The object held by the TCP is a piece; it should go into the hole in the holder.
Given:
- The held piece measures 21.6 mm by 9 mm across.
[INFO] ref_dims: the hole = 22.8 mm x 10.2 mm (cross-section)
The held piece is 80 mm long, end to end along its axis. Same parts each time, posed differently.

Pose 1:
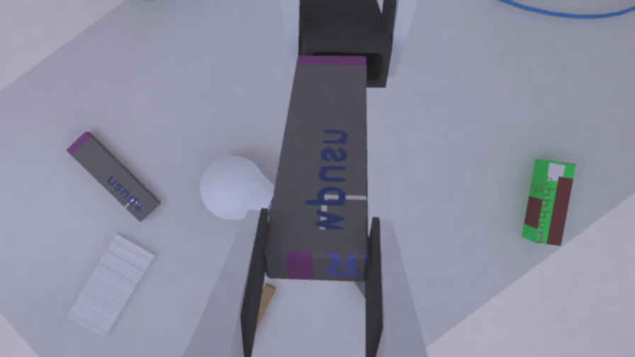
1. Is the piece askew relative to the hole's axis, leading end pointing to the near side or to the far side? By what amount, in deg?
Far side, 2°

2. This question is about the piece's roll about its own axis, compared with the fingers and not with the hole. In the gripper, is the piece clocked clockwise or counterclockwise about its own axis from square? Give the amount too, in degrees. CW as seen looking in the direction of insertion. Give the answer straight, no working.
Counterclockwise, 4°
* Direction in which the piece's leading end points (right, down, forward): [0.06, -0.68, 0.73]

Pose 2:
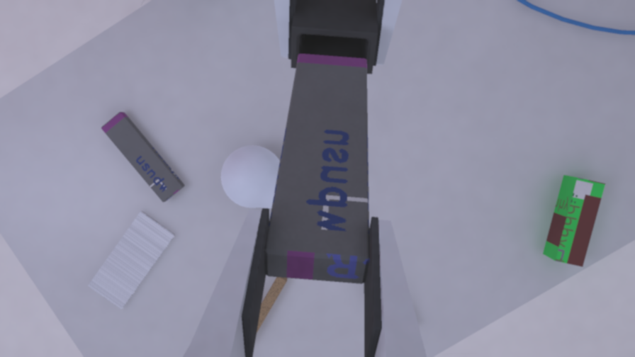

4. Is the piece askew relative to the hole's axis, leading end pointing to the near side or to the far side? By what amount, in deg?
0°

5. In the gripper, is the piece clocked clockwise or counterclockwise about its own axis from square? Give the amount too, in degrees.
0°
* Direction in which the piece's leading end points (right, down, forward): [0.06, -0.68, 0.73]
